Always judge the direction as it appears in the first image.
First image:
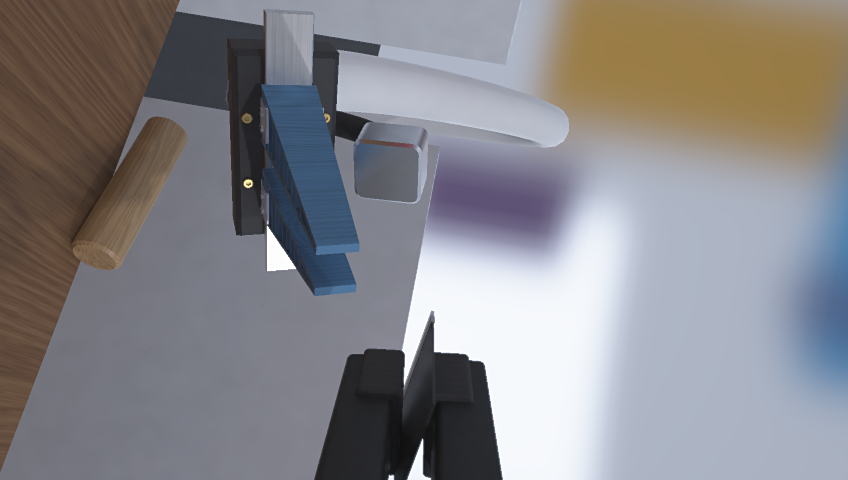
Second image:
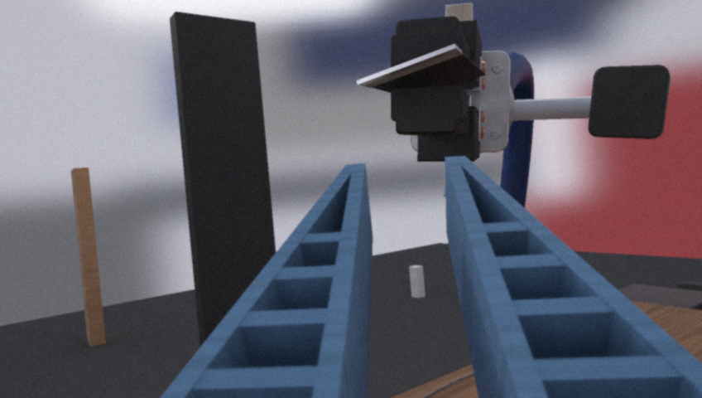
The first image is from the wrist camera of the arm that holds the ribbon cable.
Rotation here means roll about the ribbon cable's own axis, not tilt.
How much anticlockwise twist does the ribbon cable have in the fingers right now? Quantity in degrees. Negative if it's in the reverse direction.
-16

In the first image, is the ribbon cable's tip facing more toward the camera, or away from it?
away
